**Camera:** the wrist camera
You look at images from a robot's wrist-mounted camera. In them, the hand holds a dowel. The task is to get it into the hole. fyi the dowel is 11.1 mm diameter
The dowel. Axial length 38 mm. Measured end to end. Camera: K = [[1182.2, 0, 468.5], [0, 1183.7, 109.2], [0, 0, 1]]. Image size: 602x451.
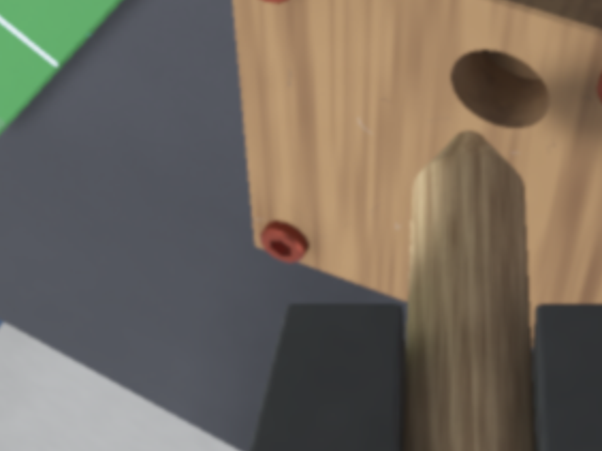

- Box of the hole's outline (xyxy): [450, 49, 549, 128]
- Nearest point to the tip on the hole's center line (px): x=471, y=147
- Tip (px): x=469, y=140
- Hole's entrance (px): x=499, y=90
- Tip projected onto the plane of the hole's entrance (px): x=497, y=83
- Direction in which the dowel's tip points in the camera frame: [0.00, -0.73, 0.69]
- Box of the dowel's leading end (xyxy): [453, 130, 484, 151]
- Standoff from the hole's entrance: 8.9 mm
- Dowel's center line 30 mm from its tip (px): x=469, y=403
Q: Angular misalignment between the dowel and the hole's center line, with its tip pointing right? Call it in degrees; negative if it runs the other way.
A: -20
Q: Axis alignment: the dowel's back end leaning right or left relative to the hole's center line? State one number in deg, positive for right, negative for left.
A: 20
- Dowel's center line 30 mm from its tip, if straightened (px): x=347, y=380
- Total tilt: 20 deg
